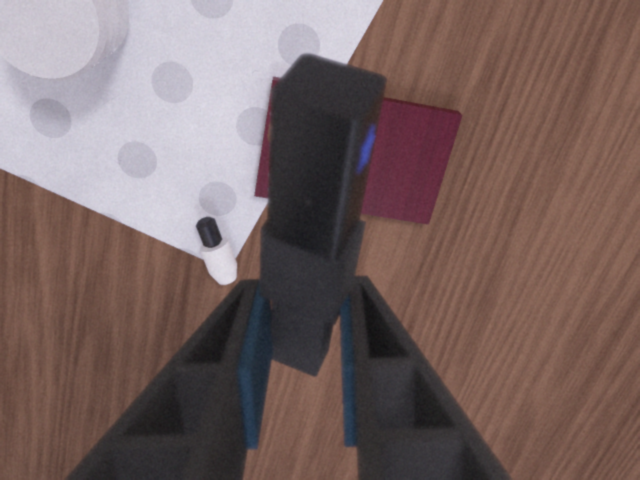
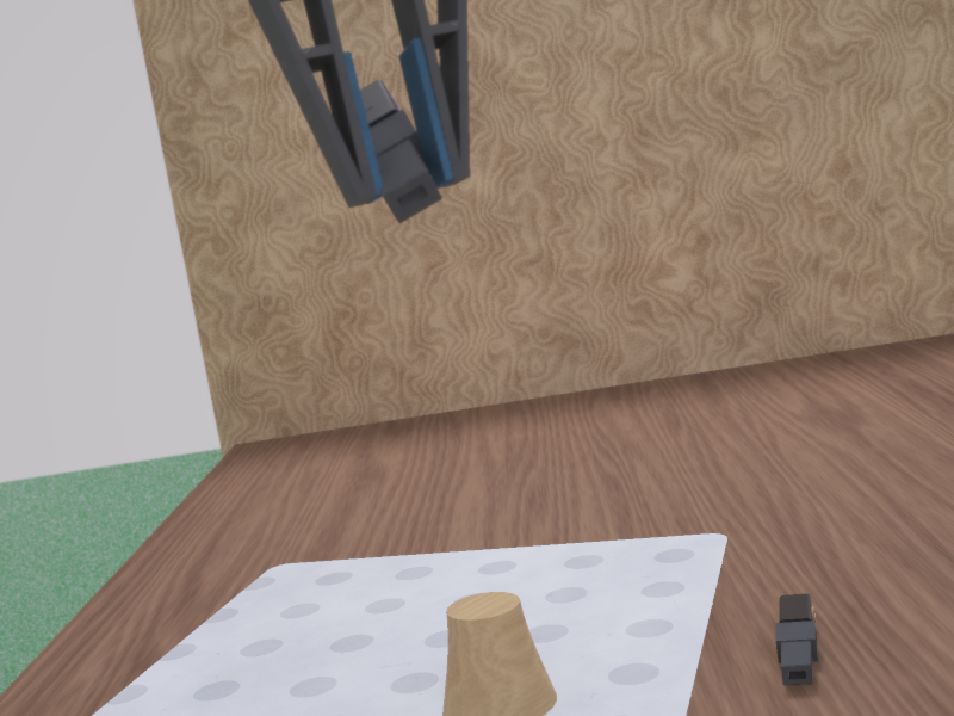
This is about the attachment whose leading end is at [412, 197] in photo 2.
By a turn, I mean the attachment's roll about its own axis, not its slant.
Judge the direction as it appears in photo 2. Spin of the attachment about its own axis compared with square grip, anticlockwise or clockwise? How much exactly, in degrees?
Anticlockwise, 22°
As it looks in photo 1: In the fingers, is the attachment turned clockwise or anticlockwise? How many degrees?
Clockwise, 22°
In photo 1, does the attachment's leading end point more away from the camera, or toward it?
Away
